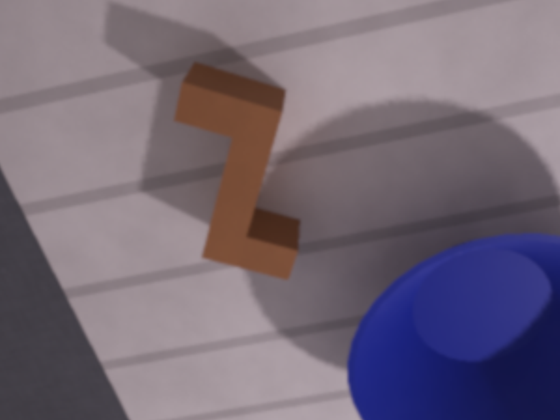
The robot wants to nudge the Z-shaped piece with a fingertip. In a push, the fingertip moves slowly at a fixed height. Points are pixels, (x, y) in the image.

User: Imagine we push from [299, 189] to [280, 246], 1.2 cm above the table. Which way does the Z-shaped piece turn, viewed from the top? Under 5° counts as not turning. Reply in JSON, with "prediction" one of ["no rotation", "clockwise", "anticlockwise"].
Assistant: {"prediction": "clockwise"}
